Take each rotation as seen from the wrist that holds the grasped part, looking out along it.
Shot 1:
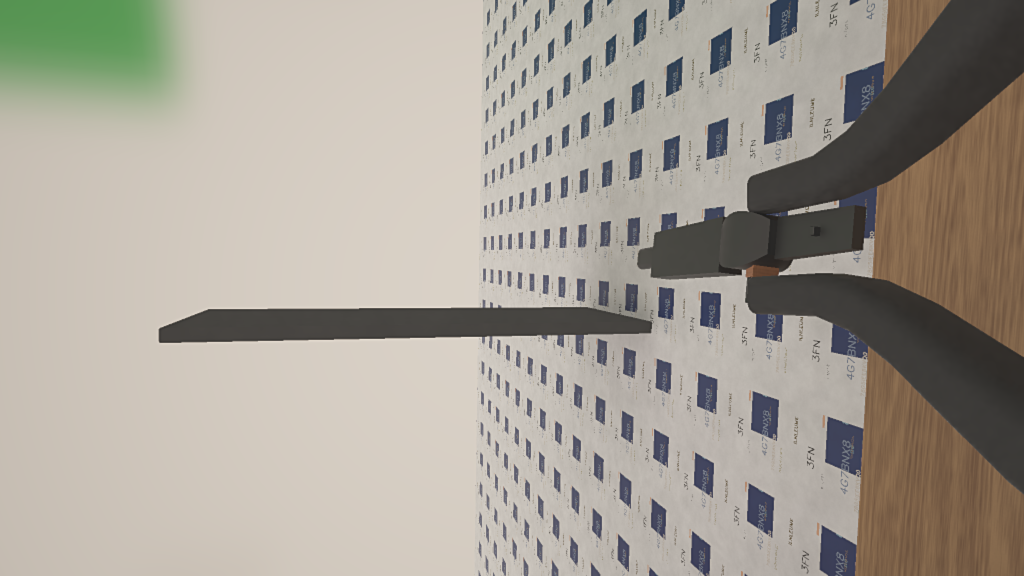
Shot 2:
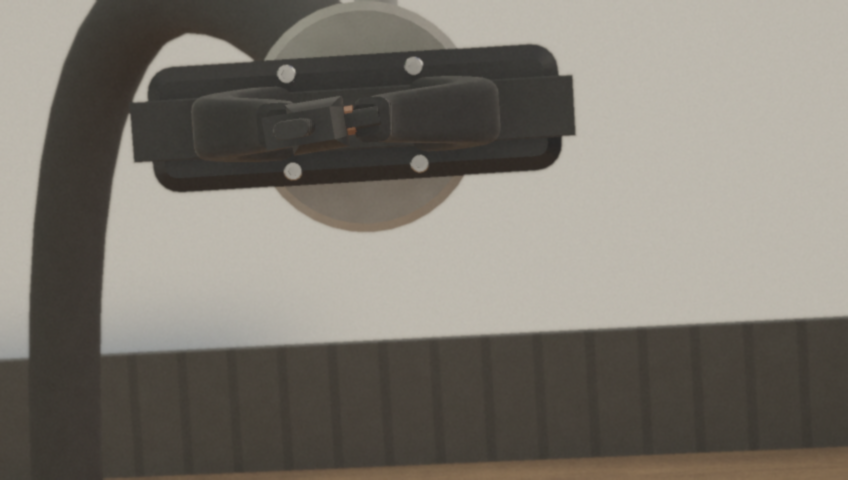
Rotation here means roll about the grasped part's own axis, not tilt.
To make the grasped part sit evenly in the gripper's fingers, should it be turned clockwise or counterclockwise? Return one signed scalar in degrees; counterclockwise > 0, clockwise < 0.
6
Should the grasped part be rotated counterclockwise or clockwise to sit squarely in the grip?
counterclockwise
